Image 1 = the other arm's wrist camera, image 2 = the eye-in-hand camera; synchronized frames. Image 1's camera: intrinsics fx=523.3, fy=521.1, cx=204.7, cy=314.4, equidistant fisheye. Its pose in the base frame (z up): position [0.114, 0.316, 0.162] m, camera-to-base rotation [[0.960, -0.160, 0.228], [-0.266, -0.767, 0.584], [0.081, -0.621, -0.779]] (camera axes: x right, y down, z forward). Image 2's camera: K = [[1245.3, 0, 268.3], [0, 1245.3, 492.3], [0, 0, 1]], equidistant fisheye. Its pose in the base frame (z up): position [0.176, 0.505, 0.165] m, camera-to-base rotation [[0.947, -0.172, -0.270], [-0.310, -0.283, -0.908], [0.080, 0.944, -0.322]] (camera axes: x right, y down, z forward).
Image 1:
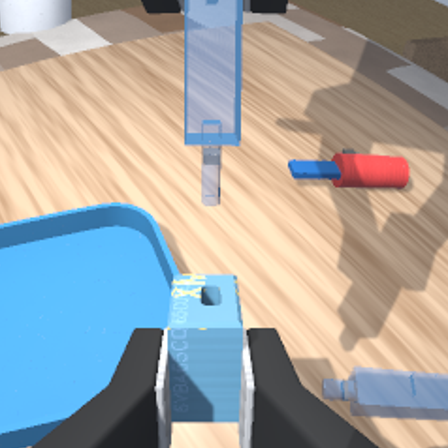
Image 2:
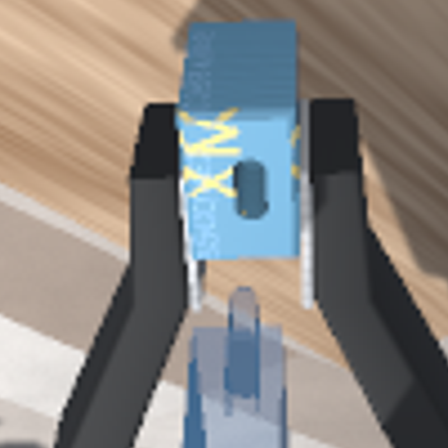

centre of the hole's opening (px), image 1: (210, 295)
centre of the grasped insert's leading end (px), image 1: (211, 200)
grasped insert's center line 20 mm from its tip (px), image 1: (211, 91)
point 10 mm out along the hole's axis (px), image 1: (211, 249)
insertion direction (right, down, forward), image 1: [0.00, 0.87, 0.49]
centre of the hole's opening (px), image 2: (250, 190)
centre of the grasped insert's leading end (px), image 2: (245, 314)
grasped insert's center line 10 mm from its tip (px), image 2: (242, 374)
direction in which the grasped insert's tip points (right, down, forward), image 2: [0.01, -0.74, 0.68]
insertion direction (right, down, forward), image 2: [0.02, -0.76, 0.65]
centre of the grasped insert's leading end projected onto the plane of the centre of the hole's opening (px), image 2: (250, 205)
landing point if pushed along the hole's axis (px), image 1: (210, 300)
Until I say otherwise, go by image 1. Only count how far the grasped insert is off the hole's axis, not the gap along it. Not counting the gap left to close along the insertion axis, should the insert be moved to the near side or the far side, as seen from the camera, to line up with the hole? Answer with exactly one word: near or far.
far
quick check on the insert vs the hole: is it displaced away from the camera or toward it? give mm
toward the camera, 2.3 mm
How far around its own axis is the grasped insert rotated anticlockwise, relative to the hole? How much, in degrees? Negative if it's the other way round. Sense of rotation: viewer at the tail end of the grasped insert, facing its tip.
+1
